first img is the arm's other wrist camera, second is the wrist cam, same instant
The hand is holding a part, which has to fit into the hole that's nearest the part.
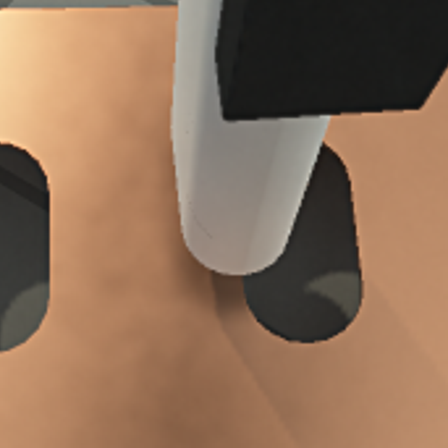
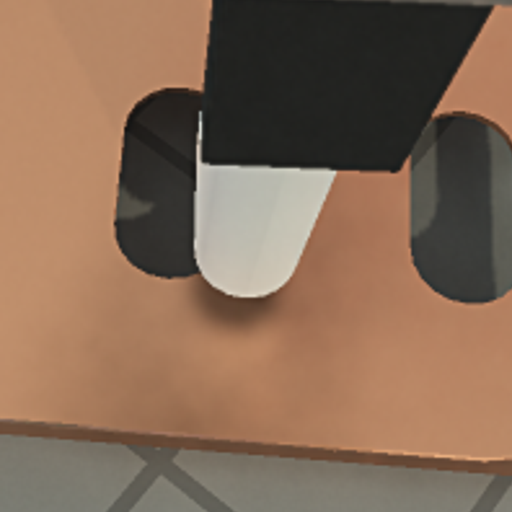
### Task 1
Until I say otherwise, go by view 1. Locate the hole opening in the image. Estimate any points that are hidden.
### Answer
(298, 234)
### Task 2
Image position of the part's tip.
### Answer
(228, 174)
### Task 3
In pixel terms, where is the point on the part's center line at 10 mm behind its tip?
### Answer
(234, 143)
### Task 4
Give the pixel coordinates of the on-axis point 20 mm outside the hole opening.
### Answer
(319, 183)
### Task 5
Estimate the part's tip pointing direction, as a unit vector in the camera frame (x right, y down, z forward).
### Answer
[-0.02, 0.36, 0.93]
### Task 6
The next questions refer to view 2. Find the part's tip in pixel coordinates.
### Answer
(247, 197)
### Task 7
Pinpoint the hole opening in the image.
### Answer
(175, 179)
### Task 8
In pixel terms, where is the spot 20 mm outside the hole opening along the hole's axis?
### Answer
(180, 117)
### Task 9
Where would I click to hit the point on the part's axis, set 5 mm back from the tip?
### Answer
(250, 183)
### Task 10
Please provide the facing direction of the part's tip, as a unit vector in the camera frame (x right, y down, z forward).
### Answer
[-0.03, 0.28, 0.96]
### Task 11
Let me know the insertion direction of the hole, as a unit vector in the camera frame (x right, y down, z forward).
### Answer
[-0.04, 0.32, 0.95]
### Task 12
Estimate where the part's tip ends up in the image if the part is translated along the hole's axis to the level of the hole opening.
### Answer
(241, 221)
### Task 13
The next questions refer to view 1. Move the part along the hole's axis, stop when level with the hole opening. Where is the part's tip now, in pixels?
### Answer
(223, 197)
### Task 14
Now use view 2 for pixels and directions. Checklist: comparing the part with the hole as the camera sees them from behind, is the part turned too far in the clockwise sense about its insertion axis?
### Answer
No
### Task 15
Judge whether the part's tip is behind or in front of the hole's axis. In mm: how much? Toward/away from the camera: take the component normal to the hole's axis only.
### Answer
6.5 mm in front
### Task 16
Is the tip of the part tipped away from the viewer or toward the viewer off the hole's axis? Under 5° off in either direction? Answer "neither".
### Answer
neither
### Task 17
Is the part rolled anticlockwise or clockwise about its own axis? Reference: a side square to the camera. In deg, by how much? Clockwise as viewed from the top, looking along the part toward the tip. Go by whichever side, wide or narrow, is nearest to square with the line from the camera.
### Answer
12° anticlockwise
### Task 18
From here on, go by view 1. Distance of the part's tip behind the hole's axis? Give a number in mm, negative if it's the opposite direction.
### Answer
+2.7
